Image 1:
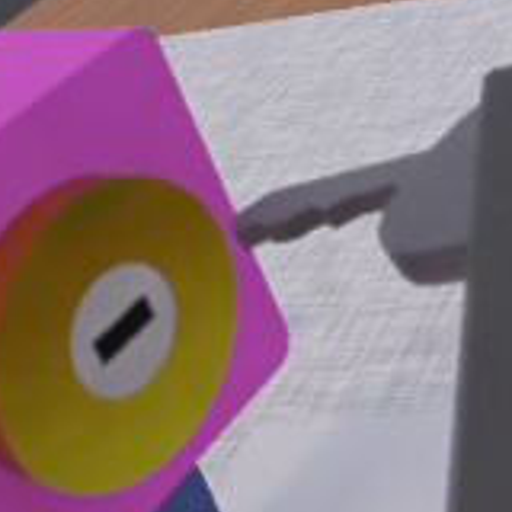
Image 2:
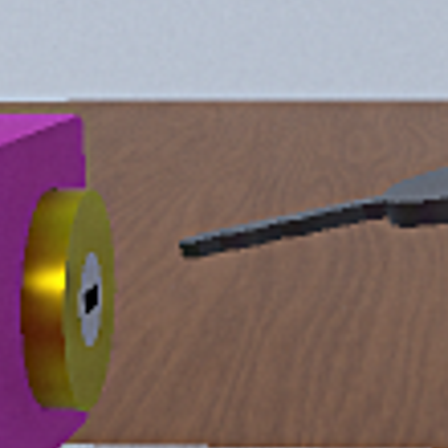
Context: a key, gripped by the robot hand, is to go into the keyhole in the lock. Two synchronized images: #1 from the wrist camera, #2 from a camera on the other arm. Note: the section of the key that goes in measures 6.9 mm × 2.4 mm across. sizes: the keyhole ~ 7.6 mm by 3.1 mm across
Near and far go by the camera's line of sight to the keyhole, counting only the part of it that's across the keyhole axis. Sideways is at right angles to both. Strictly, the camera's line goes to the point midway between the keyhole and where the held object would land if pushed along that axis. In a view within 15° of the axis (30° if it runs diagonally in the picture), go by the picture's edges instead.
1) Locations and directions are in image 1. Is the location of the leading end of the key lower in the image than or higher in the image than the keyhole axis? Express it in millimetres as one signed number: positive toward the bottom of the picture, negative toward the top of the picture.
-11.3
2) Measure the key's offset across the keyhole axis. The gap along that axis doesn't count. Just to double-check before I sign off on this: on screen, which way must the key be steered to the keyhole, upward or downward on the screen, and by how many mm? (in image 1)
Downward, 11.3 mm
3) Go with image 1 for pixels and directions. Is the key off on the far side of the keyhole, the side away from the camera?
Yes
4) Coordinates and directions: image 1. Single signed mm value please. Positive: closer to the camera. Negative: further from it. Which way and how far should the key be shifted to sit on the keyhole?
3.2
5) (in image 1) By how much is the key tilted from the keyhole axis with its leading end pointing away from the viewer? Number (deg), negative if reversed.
9
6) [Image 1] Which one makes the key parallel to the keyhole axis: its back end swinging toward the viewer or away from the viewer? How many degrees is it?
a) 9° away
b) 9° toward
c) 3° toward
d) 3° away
a
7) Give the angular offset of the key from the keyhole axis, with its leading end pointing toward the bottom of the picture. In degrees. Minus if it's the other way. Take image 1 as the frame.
11
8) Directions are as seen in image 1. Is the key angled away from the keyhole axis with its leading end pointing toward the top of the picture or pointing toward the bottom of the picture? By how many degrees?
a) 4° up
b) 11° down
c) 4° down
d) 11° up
b
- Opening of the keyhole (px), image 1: (124, 329)
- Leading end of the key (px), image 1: (240, 226)
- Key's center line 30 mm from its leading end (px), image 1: (435, 178)
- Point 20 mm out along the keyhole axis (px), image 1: (257, 352)
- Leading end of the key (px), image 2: (181, 249)
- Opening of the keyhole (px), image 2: (90, 299)
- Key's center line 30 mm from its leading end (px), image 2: (396, 204)
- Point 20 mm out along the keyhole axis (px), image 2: (236, 305)
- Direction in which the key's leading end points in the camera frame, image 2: [-0.90, 0.24, 0.36]
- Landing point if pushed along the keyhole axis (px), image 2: (106, 246)
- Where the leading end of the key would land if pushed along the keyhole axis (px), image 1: (172, 219)
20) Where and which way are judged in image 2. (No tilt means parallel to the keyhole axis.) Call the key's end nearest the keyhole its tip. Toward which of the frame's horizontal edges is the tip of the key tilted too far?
Toward the bottom edge
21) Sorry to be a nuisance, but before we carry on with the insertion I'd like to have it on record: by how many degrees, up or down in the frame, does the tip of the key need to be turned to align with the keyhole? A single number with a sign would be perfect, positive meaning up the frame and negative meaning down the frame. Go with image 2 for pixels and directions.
+14°
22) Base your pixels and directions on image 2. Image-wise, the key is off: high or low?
High
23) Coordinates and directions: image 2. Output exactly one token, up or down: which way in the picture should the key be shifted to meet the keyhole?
down
